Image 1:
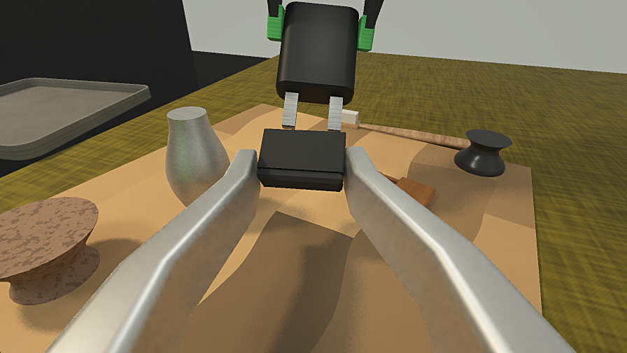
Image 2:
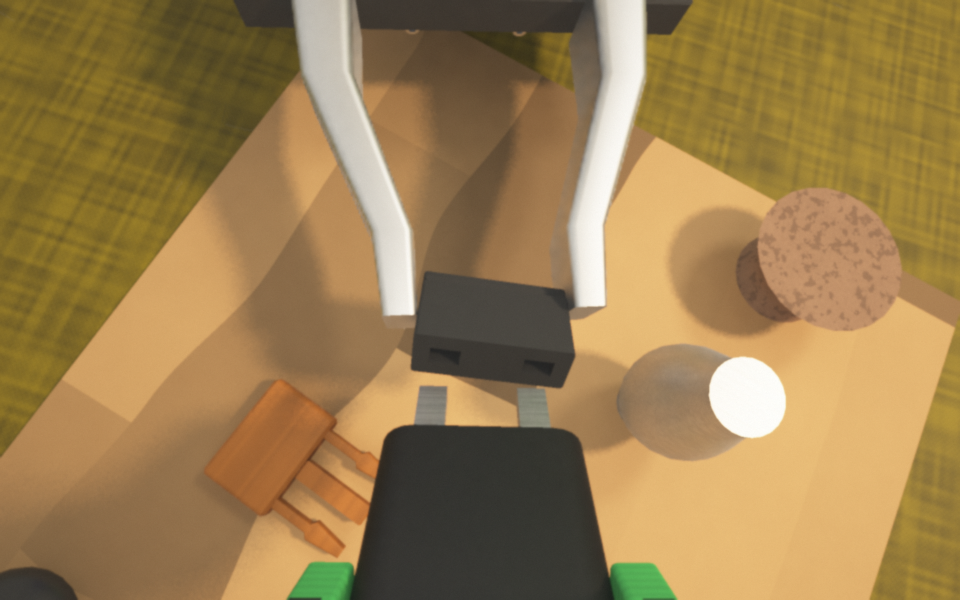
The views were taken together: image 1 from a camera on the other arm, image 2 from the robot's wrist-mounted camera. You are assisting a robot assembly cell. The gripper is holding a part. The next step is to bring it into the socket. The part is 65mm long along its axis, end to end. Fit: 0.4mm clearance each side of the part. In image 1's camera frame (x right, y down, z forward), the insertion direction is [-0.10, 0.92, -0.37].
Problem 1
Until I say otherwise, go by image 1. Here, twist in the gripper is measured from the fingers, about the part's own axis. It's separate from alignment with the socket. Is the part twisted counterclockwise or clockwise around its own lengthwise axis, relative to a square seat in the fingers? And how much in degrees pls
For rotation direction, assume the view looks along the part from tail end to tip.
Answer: 2 deg clockwise

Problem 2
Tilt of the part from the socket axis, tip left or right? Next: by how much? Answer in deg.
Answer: 1 deg right

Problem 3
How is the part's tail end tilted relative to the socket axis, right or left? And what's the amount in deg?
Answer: 1 deg left

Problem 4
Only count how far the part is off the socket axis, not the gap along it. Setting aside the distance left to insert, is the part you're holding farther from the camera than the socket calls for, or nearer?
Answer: Farther

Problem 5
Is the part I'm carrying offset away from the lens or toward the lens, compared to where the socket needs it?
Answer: It's offset away from the lens.

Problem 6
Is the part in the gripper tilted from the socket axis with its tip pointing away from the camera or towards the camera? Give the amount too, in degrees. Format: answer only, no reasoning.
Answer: 9 deg away

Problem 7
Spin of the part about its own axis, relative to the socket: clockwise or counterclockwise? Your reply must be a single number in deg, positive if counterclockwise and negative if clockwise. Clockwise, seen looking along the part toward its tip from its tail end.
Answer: 7

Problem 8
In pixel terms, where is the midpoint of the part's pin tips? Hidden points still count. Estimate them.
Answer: (311, 130)

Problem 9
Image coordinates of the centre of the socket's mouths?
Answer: (305, 137)

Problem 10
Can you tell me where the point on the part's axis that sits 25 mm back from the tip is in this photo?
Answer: (315, 83)

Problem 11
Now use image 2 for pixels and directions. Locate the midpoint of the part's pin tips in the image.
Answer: (482, 392)

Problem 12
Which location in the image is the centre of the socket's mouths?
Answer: (491, 362)

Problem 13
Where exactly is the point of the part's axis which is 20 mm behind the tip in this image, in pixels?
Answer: (481, 462)

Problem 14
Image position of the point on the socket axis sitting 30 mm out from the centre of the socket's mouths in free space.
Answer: (489, 482)

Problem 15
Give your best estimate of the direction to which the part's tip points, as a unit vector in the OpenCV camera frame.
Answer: [0.00, -0.54, 0.84]

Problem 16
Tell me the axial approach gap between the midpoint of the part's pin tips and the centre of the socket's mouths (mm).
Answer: 6.1

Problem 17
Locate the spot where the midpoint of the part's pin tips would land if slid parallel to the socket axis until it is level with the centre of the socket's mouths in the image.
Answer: (482, 371)

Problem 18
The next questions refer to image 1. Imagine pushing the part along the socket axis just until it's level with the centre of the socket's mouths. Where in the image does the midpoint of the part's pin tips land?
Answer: (309, 141)

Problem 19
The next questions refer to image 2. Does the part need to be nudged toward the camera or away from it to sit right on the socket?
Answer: Toward it

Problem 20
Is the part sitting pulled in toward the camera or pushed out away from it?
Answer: Pushed out away from the camera, 3.2 mm.

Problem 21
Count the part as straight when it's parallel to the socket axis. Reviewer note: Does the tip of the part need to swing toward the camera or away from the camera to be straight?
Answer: The tip needs to swing 9° toward the camera.

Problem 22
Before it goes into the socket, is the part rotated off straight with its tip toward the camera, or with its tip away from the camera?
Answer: It's rotated with its tip away from the camera.
